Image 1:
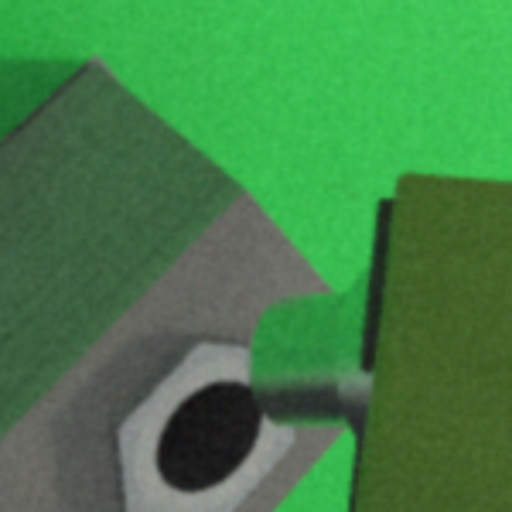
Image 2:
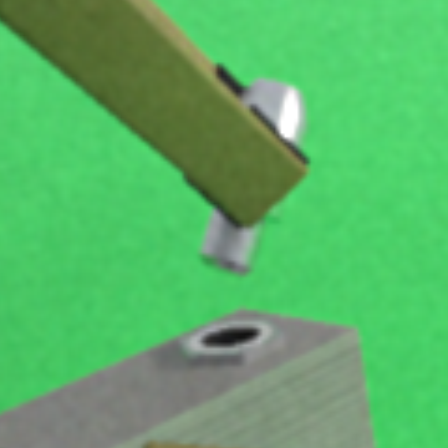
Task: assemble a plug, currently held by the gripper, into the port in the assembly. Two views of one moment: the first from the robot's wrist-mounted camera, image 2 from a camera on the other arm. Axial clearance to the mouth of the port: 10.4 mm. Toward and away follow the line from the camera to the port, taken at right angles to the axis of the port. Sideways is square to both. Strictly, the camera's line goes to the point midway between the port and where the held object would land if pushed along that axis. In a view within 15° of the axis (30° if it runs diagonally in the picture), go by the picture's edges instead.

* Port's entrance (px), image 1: [210, 436]
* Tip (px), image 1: [272, 361]
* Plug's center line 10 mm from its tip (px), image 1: [353, 357]
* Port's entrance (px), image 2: [230, 337]
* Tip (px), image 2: [223, 271]
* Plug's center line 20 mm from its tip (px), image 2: [249, 184]
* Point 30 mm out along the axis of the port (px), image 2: [207, 197]
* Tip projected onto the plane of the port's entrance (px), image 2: [231, 316]
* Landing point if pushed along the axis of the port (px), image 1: [226, 315]

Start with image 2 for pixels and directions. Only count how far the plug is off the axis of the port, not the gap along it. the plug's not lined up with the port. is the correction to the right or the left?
to the left

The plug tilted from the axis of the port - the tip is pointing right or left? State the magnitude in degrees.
26° left

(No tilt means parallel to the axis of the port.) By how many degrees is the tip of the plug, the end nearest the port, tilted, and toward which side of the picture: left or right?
26° to the left

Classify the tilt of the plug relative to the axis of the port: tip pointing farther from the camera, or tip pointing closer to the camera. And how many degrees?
23° closer

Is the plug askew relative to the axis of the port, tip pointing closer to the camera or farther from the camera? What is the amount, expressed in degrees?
23° closer

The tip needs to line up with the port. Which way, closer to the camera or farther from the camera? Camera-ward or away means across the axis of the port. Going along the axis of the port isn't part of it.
Closer

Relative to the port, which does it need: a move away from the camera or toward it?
toward

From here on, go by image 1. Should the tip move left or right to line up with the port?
Left

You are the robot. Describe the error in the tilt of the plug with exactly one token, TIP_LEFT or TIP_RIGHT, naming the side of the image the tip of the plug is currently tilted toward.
TIP_LEFT
